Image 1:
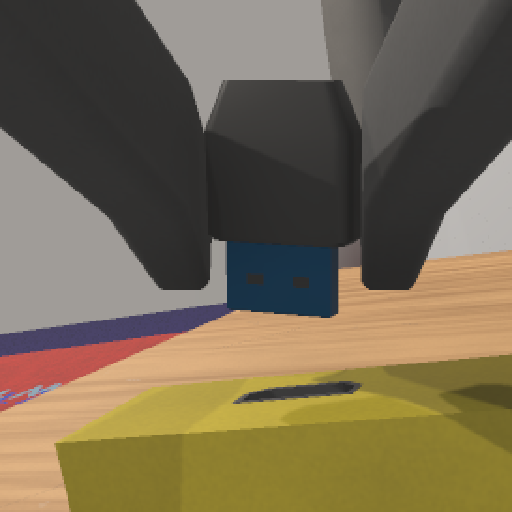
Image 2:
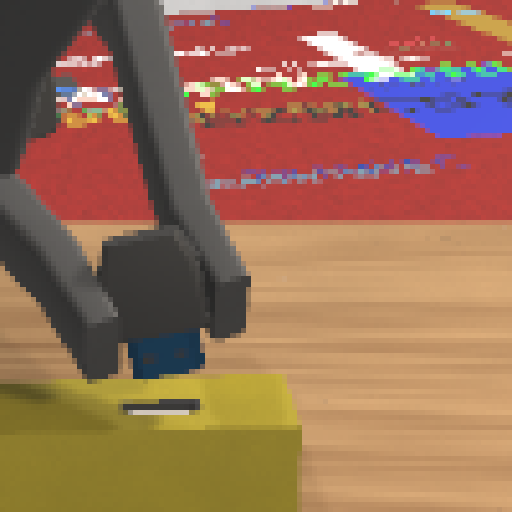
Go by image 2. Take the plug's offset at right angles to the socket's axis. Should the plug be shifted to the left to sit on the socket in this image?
Yes

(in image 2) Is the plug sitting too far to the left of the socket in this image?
No

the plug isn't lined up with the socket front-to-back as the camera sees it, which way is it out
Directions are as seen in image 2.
forward, toward the camera

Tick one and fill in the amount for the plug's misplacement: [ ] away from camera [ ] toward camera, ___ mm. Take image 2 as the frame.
Toward camera, 4 mm

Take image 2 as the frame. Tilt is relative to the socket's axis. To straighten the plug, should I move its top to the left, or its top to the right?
Top to the right

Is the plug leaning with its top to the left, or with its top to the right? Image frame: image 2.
Top to the left
